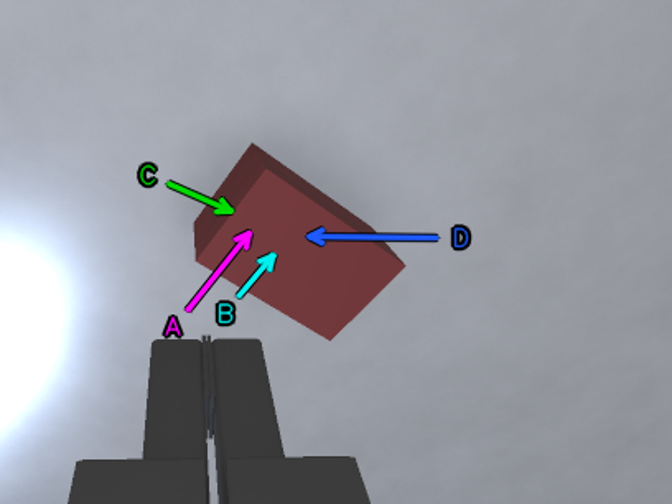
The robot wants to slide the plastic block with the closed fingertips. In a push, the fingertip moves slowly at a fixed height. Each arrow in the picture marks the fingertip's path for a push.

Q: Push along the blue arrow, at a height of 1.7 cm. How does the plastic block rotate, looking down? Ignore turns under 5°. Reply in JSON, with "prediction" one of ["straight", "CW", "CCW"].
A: {"prediction": "straight"}
